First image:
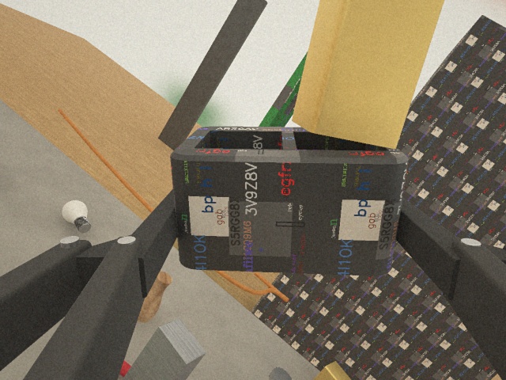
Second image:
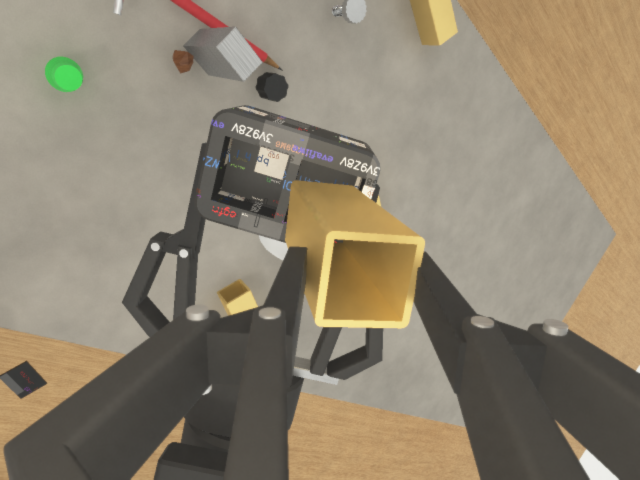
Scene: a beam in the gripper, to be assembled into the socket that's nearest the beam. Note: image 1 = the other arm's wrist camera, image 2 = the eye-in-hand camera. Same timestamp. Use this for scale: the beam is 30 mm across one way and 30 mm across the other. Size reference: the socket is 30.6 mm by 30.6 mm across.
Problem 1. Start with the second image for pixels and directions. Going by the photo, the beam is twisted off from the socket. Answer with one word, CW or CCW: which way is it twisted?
CCW

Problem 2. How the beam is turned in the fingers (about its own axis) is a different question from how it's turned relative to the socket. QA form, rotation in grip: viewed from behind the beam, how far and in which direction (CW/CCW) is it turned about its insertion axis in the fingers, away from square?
5.3° CW

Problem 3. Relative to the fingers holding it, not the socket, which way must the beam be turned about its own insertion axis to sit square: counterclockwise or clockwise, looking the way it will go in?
Counterclockwise

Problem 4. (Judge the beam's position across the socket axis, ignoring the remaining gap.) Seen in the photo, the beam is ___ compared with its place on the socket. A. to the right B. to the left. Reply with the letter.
B

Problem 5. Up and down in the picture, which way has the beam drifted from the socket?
Down

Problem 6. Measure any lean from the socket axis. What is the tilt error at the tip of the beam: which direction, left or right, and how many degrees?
Left, 12.2°

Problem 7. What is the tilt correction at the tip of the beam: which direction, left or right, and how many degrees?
Right, 12.2°

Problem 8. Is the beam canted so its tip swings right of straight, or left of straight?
Left
